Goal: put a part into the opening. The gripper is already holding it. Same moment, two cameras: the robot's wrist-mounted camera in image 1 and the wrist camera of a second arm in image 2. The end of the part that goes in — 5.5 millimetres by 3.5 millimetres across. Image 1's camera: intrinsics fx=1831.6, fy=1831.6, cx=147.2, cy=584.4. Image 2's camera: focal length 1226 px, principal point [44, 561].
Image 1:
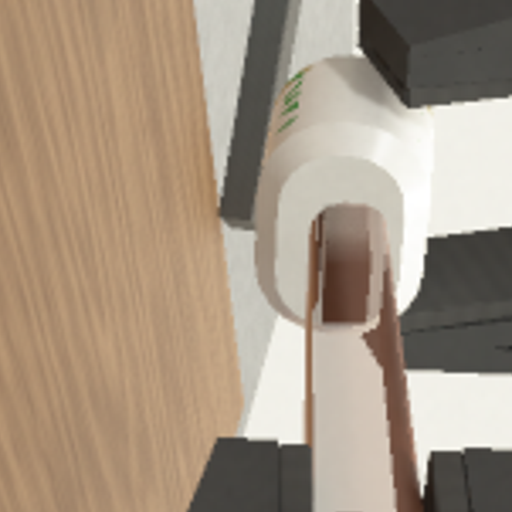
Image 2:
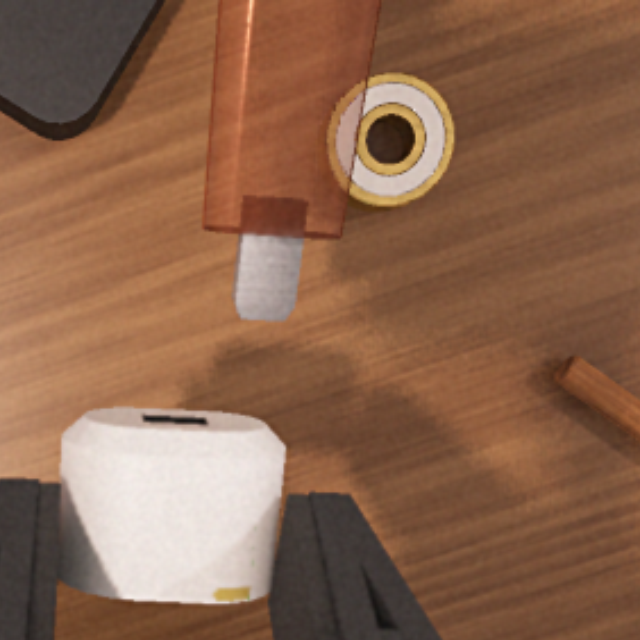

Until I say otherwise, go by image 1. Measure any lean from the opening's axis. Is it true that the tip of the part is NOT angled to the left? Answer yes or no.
no
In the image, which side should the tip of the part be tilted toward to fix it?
Right
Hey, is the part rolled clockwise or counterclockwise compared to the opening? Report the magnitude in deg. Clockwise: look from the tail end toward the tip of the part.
0°
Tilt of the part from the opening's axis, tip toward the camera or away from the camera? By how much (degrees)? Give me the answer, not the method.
away, 1°
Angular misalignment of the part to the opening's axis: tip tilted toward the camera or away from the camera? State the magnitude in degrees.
away, 1°
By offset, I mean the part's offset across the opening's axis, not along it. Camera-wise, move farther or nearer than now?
Farther
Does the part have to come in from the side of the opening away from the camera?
No
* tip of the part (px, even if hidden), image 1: [342, 227]
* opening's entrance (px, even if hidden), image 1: [341, 244]
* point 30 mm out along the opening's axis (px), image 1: [317, 437]
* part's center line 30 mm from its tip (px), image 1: [354, 431]
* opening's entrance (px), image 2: [174, 419]
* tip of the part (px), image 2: [260, 317]
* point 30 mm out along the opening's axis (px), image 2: [198, 88]
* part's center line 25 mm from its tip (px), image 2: [296, 28]
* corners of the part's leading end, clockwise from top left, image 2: [238, 313], [280, 316], [284, 321], [240, 318]
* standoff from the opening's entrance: 10.1 mm
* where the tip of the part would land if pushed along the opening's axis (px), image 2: [251, 423]
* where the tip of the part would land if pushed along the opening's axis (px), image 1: [349, 170]
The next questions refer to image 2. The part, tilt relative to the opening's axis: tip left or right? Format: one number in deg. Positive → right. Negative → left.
-2
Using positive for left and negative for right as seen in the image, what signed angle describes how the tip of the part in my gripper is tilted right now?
2°
